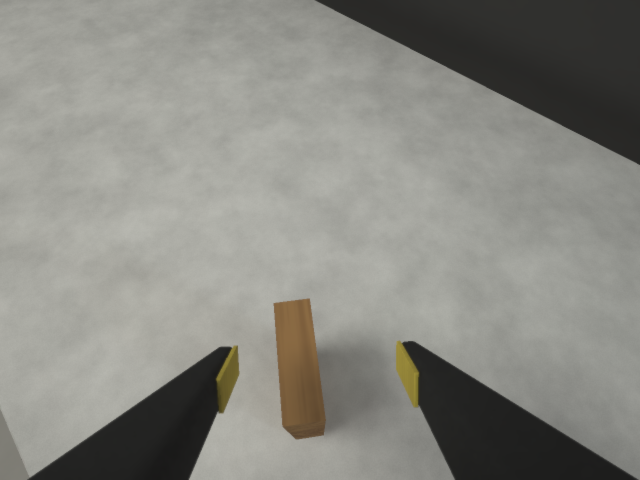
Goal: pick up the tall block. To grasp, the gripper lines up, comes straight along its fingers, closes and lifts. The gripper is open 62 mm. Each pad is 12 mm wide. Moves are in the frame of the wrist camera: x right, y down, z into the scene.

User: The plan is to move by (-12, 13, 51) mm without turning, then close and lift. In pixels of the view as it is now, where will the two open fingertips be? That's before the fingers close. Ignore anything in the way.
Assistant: (238, 350) and (352, 347)

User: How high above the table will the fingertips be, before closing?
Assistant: 112 mm

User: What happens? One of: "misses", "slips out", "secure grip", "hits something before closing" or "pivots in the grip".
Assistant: secure grip

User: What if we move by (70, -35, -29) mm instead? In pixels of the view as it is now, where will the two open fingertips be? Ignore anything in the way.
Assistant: (442, 280) and (639, 275)

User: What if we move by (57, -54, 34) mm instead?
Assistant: (370, 225) and (496, 222)

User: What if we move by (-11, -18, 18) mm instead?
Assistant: (222, 304) and (361, 301)

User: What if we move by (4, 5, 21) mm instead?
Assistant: (258, 354) and (394, 350)
